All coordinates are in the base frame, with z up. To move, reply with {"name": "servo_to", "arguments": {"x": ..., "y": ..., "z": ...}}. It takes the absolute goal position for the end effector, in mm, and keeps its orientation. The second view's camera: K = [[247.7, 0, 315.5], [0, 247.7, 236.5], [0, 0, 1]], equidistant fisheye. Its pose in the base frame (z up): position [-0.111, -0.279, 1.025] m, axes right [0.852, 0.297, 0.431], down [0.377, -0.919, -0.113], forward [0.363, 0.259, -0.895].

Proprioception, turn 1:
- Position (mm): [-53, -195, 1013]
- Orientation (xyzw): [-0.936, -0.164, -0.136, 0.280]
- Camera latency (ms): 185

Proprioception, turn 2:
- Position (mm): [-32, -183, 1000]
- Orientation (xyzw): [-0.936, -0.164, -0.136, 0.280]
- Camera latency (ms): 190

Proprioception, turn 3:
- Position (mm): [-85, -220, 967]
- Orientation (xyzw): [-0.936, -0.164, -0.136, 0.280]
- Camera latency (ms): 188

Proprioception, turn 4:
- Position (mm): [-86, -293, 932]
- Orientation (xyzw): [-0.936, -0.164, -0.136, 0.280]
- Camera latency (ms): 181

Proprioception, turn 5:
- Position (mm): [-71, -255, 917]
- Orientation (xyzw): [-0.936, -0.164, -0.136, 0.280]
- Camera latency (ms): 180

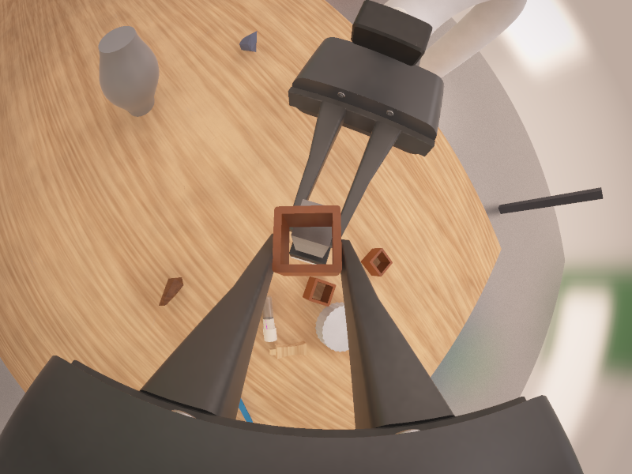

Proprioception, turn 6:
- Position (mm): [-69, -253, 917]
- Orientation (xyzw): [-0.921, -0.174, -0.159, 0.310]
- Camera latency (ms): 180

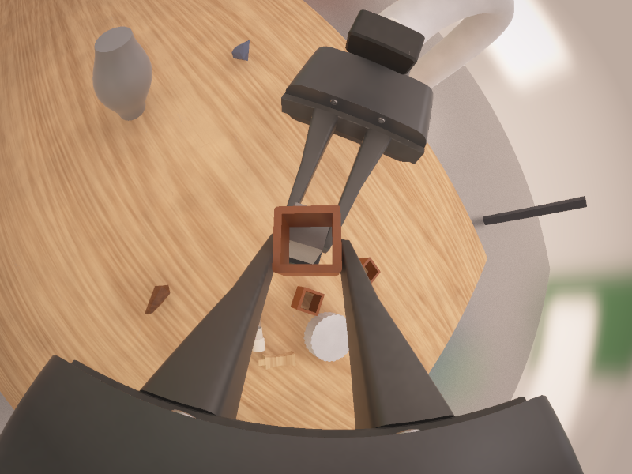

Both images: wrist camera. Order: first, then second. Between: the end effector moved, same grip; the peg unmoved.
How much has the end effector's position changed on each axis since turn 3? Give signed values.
[16, -33, -50]
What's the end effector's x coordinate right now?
-69 mm
